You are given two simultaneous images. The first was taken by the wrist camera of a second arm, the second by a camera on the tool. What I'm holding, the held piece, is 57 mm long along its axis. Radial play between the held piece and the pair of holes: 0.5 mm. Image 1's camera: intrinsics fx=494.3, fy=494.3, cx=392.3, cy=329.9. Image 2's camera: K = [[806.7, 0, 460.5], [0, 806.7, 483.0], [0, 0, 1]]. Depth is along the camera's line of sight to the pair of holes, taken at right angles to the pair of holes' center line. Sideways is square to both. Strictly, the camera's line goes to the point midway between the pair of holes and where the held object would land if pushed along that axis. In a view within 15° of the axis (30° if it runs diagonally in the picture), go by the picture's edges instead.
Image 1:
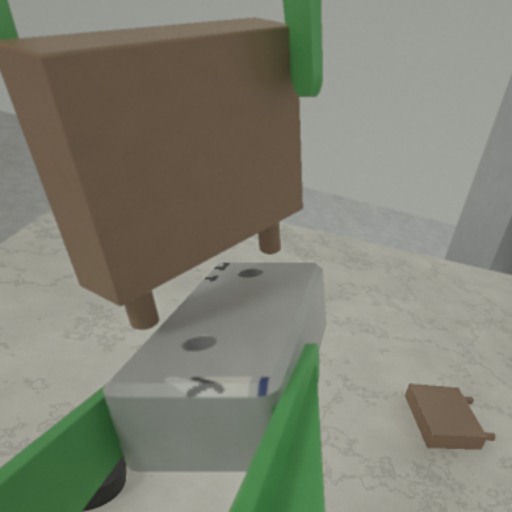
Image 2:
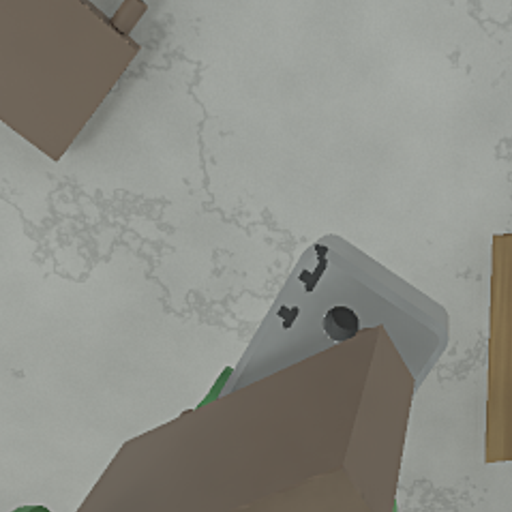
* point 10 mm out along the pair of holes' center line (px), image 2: (279, 424)
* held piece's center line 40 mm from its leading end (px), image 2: (225, 498)
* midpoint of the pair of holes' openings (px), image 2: (288, 408)

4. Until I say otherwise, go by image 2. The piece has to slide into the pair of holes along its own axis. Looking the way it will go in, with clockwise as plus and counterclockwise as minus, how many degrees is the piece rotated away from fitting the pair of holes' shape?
+29°
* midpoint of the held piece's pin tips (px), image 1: (215, 282)

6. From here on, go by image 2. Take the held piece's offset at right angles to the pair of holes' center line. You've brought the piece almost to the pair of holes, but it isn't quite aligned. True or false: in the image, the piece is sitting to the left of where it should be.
True

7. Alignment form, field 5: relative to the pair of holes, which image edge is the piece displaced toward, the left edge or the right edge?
Left edge

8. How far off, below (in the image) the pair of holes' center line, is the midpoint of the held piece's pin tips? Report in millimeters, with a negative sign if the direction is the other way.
-6.8
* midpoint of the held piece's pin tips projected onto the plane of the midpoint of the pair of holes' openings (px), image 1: (217, 294)

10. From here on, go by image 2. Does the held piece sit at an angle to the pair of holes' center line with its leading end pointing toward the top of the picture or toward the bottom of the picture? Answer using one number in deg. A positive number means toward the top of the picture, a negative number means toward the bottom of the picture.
12

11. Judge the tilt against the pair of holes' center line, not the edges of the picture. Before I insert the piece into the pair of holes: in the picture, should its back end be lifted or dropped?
Lifted
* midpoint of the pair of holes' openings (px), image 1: (228, 302)

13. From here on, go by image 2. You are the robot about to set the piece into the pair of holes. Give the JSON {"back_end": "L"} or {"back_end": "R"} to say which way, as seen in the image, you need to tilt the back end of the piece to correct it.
{"back_end": "R"}

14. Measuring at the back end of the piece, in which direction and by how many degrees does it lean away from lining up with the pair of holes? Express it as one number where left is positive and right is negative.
+2°
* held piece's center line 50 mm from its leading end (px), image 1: (180, 73)

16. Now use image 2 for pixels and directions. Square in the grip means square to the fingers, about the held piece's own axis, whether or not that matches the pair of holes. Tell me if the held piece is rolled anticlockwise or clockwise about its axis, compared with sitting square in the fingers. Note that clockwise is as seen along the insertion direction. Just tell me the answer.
anticlockwise
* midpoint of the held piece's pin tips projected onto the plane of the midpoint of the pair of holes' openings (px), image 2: (282, 377)
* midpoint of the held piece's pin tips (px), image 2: (278, 382)

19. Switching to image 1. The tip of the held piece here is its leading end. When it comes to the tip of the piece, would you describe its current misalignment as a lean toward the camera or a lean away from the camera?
Away

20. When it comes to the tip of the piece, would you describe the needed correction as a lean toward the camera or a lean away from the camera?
Toward
